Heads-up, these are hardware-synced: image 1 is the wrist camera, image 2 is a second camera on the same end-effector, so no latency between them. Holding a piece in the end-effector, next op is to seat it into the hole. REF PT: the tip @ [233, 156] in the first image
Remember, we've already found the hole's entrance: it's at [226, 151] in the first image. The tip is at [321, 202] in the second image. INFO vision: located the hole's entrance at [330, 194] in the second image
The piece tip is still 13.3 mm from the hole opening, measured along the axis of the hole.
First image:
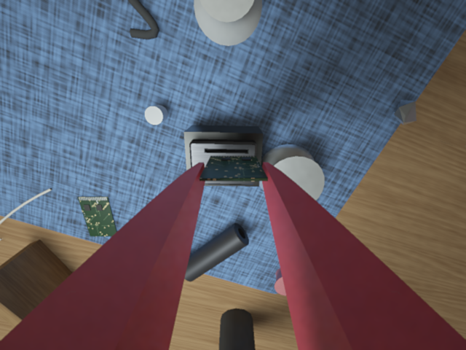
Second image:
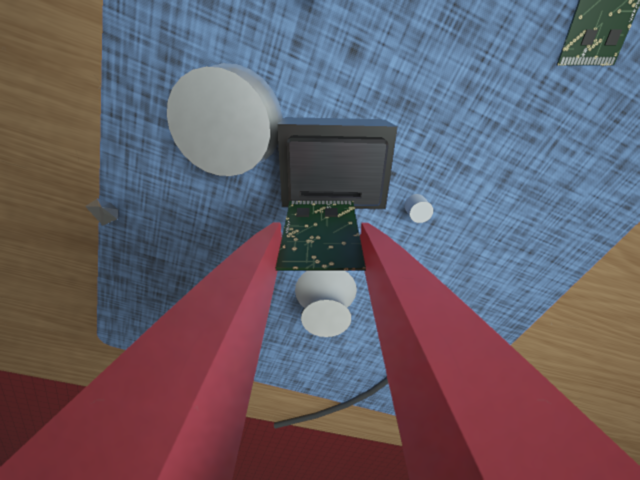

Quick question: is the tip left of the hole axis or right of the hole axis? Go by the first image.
right
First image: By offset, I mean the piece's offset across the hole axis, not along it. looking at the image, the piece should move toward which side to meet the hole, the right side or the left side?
the left side
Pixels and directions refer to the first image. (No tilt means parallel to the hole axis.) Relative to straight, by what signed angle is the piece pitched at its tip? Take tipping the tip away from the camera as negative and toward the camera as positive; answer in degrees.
-6°
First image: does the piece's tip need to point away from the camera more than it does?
no
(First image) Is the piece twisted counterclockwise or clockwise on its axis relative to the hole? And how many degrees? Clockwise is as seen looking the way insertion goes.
counterclockwise, 1°
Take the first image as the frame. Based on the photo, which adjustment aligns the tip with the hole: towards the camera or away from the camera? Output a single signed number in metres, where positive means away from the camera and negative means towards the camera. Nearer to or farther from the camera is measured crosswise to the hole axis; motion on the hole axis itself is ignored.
0.000
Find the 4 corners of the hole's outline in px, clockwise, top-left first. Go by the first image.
[205, 149], [248, 150], [247, 152], [205, 152]
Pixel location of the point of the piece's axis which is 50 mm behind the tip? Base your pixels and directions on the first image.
[233, 176]
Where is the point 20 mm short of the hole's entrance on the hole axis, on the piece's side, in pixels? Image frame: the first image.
[225, 158]
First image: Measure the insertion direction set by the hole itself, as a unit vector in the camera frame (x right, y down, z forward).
[0.00, -0.38, 0.93]
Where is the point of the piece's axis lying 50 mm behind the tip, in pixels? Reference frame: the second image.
[320, 260]
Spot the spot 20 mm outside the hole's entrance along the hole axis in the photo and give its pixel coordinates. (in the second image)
[331, 207]
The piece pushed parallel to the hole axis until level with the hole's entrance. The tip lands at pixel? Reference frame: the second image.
[321, 193]
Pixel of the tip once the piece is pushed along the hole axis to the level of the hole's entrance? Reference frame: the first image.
[233, 151]
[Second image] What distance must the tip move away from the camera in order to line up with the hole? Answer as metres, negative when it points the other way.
+0.001
